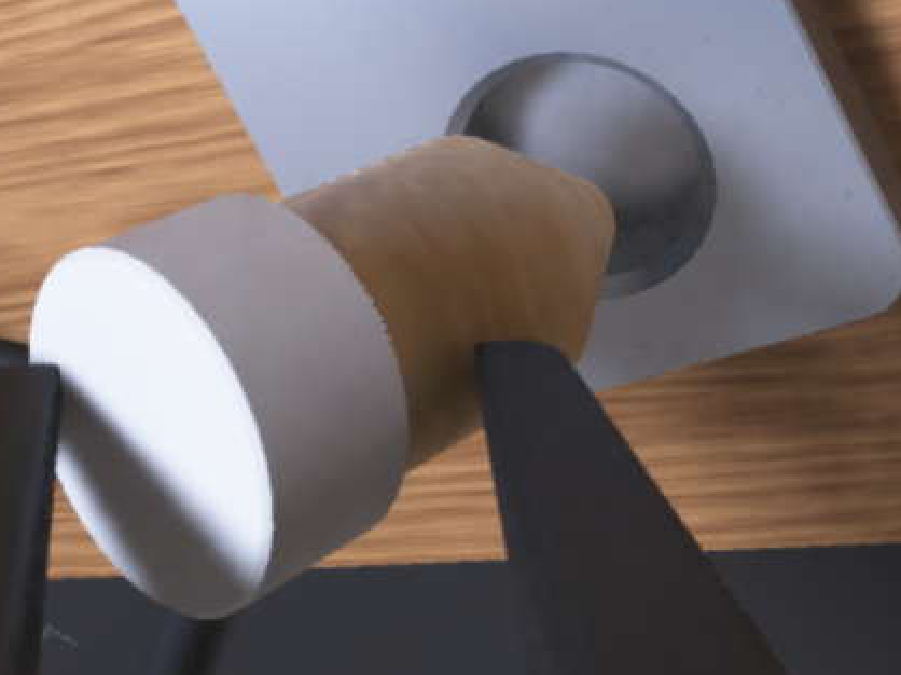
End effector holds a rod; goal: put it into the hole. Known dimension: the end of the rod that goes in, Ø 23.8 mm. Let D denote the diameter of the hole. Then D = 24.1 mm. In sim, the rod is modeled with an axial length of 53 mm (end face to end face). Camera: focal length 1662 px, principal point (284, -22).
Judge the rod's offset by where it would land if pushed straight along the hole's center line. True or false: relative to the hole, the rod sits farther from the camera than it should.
False
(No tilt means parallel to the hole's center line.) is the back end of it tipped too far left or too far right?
left
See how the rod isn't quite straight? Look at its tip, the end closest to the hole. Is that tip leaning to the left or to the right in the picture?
Right
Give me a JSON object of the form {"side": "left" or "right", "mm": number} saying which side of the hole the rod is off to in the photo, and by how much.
{"side": "right", "mm": 1.9}
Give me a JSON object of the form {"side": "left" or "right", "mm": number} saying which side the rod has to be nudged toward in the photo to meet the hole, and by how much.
{"side": "left", "mm": 1.9}
